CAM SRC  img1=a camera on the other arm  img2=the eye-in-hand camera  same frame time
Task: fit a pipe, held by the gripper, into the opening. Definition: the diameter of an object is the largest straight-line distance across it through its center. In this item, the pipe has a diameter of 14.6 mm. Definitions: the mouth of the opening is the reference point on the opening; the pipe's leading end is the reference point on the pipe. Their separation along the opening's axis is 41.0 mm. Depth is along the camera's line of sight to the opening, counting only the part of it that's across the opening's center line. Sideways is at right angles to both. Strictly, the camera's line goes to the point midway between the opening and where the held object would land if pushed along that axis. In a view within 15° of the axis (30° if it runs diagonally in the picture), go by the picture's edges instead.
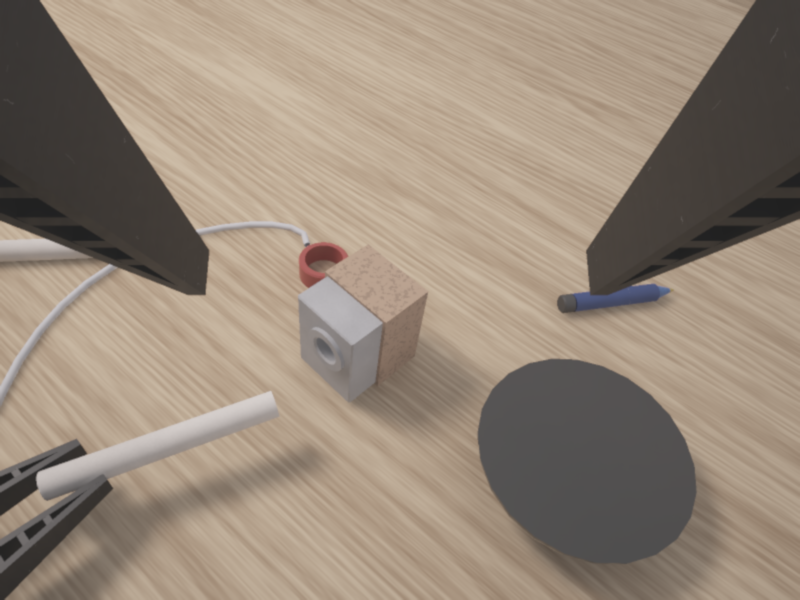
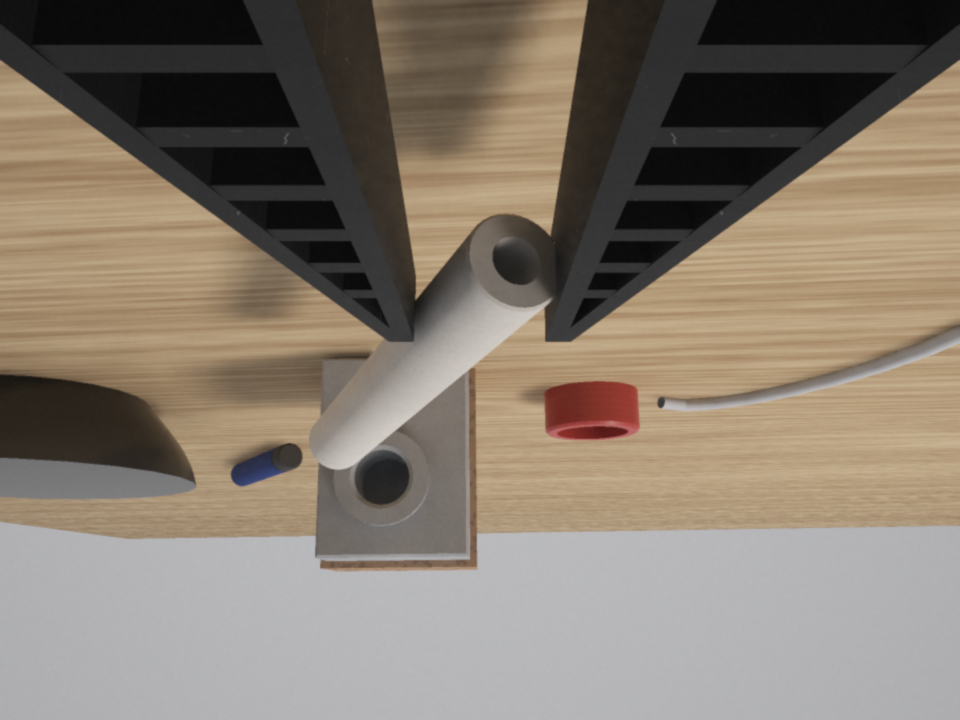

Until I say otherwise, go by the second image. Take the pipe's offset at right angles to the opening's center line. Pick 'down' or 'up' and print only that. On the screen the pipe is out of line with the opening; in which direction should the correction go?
down

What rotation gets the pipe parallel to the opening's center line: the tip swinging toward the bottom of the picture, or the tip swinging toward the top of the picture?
up

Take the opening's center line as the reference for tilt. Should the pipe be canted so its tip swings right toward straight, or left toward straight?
Right

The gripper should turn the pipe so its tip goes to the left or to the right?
So the tip goes to the right.

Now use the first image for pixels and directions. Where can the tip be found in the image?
(275, 403)

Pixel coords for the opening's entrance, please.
(324, 350)

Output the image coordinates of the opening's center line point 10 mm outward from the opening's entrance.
(310, 360)

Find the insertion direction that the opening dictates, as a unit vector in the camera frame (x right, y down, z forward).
[0.69, -0.51, 0.51]

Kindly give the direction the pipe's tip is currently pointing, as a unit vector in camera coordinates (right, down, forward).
[0.91, -0.30, 0.30]

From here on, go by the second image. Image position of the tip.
(337, 441)

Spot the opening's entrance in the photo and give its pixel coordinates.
(381, 476)

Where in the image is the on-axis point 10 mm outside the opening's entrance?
(377, 471)

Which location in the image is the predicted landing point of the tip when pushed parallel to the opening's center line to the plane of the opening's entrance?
(359, 464)

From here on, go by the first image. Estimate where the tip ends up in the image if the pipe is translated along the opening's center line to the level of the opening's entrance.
(332, 361)
